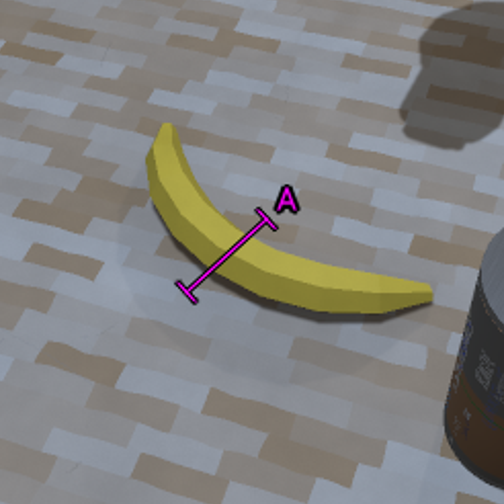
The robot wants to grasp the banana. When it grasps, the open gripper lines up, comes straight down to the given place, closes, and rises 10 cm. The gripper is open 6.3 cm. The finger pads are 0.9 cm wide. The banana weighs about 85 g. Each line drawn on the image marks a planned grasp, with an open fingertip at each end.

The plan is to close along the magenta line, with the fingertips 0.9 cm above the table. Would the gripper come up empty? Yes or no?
No
